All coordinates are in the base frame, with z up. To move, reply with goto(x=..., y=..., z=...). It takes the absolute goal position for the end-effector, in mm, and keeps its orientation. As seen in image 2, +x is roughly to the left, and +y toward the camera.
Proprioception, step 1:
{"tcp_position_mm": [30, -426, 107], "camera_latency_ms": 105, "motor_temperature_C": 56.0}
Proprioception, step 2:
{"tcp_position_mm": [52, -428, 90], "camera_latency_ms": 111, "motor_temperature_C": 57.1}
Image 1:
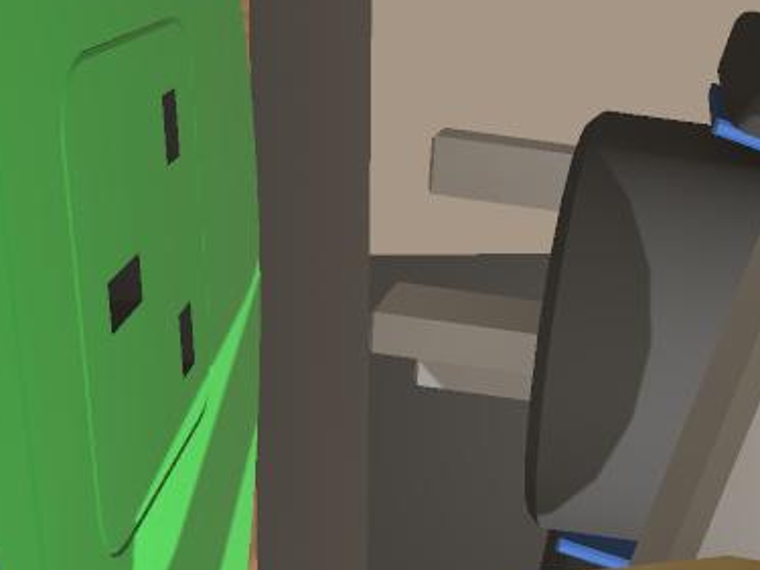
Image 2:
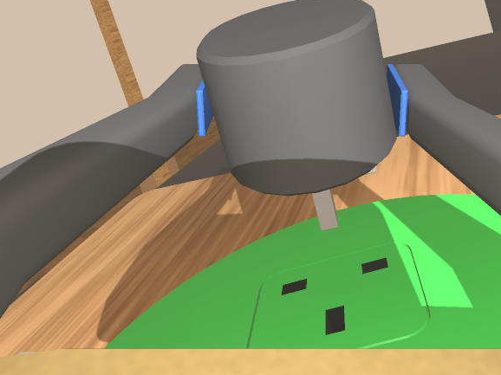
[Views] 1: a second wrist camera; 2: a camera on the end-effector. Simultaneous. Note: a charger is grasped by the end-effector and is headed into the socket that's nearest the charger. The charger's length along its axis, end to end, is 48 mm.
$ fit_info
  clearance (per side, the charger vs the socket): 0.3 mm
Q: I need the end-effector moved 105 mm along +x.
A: goto(x=157, y=-428, z=90)
